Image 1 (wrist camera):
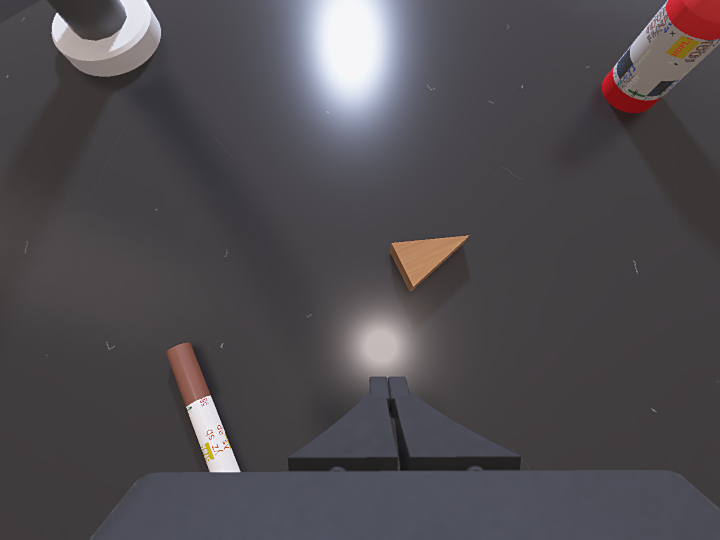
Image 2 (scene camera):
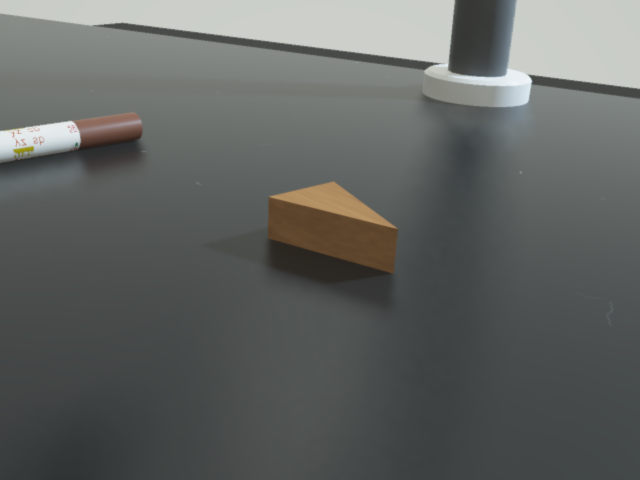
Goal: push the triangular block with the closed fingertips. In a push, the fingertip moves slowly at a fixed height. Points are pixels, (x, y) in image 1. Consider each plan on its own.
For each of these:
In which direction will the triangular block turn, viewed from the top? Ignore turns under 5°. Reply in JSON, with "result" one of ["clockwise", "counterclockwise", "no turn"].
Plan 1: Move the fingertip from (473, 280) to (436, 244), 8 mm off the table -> {"result": "counterclockwise"}
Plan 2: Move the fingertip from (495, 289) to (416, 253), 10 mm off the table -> {"result": "counterclockwise"}
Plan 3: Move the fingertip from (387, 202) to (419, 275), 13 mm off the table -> {"result": "counterclockwise"}
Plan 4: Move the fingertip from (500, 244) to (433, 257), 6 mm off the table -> {"result": "counterclockwise"}
